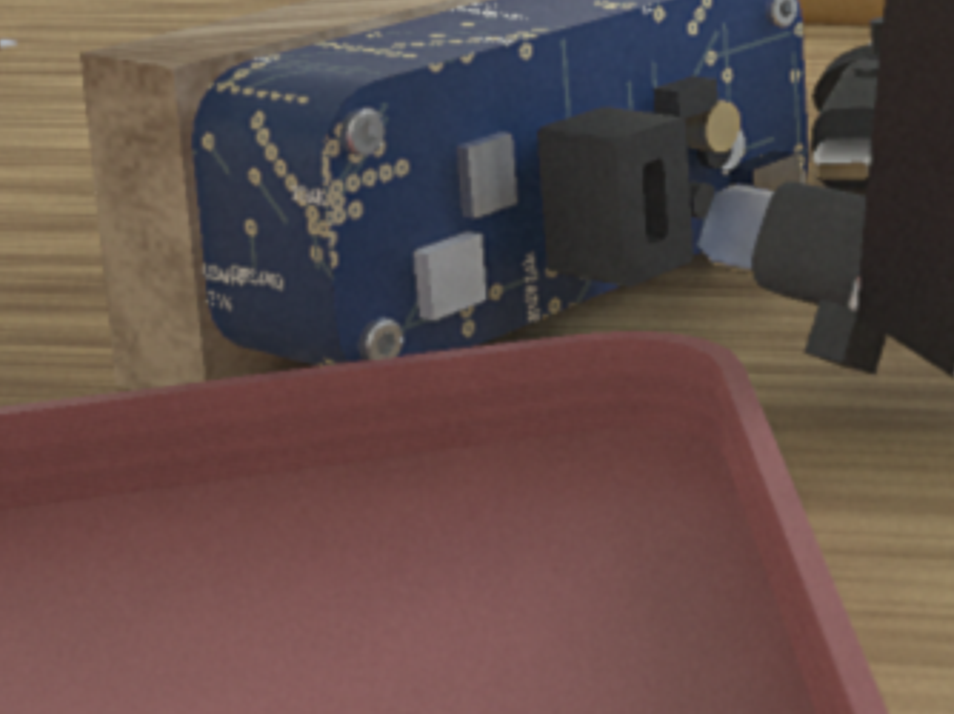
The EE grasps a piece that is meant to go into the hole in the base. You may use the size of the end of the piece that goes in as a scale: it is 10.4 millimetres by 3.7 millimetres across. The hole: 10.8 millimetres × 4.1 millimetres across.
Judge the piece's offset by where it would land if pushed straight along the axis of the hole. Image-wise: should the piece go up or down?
Up
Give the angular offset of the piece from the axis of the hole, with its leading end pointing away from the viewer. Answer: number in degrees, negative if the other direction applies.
-2
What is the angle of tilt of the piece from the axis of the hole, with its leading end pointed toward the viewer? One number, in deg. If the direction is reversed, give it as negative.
2
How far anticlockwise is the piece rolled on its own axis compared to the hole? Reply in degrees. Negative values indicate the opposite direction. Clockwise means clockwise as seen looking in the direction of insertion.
-30
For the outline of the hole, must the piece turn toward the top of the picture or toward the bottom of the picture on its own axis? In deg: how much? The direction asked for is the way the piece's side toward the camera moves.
down, 30°
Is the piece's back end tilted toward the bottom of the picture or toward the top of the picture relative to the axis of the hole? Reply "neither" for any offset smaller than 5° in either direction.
neither
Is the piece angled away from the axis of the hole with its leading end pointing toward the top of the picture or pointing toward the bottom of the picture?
up
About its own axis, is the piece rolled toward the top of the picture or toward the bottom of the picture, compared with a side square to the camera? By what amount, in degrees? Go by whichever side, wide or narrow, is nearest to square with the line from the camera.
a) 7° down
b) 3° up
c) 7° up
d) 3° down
c
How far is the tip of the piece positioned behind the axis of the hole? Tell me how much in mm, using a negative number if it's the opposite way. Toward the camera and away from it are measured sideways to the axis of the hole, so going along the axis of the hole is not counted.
0.3
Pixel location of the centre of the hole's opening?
[655, 201]
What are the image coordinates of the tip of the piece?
[712, 222]
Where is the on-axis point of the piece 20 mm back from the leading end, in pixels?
[840, 251]
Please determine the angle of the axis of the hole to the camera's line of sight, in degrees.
48°
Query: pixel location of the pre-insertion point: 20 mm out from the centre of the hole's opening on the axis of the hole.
[777, 222]
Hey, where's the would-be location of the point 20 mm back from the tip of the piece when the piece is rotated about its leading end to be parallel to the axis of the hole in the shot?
[838, 244]
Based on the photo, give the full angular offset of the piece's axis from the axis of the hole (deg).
3°
